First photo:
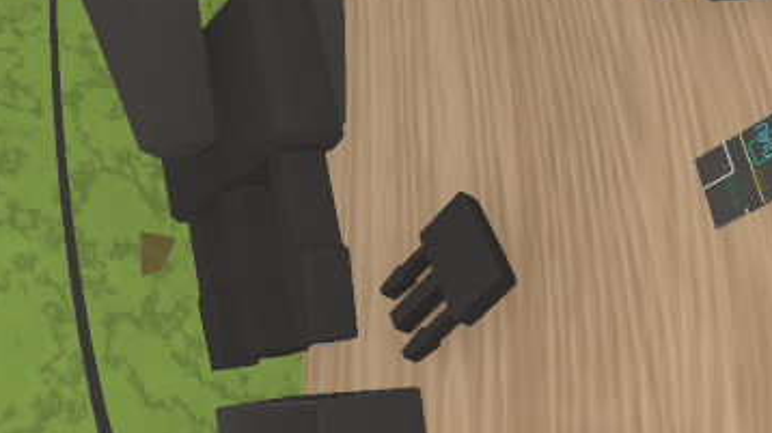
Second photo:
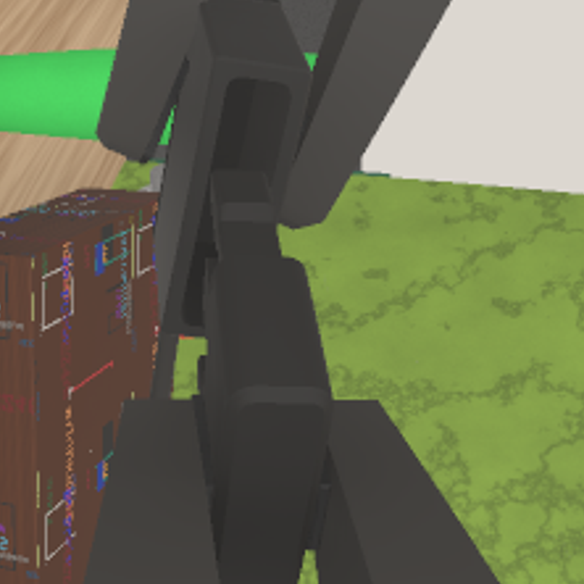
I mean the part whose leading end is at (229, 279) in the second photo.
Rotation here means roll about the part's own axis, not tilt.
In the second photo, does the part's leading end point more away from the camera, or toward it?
Away
